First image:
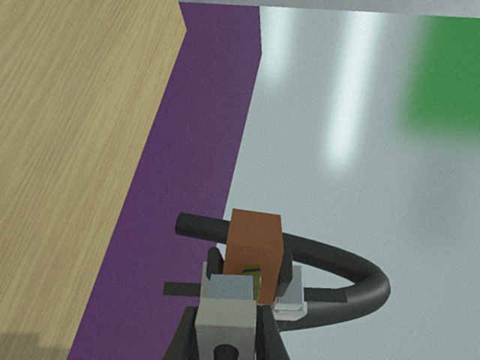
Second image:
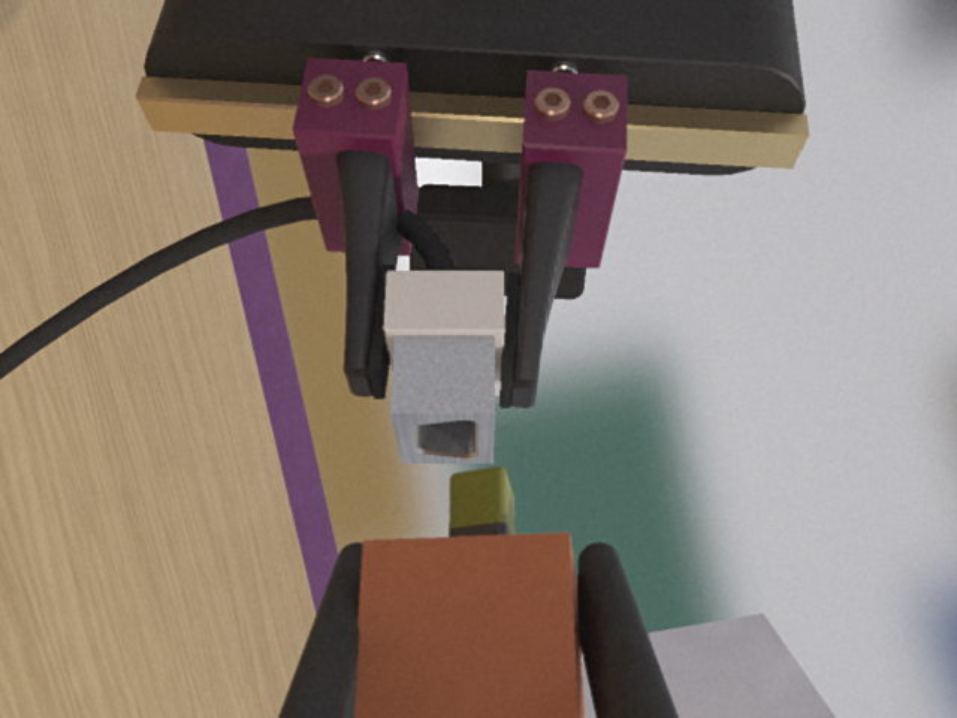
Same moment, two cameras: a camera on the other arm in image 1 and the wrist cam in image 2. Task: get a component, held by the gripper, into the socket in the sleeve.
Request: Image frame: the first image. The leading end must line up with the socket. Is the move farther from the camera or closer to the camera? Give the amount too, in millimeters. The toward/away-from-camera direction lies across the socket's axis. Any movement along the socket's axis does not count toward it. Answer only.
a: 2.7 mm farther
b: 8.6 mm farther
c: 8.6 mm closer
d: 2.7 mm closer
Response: c

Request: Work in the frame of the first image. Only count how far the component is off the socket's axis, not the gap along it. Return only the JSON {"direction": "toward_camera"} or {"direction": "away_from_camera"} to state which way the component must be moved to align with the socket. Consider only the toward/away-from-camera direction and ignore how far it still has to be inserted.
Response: {"direction": "toward_camera"}

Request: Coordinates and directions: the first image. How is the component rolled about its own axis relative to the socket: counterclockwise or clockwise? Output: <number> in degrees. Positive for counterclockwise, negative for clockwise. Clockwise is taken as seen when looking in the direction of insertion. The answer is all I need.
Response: 7.7
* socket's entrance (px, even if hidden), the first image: (232, 296)
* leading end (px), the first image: (249, 295)
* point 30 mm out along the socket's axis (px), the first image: (238, 248)
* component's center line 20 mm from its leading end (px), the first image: (250, 264)
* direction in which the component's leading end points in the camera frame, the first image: [-0.08, 0.43, -0.90]
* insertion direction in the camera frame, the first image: [-0.08, 0.43, -0.90]
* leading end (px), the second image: (482, 483)
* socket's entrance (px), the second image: (445, 440)
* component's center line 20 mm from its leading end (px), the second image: (482, 627)
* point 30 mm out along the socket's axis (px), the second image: (441, 637)
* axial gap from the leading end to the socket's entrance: 10.2 mm
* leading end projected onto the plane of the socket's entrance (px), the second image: (482, 417)
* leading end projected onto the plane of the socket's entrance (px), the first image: (247, 314)

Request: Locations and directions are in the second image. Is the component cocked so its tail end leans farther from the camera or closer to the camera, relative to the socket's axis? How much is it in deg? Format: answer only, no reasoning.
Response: 0.0°
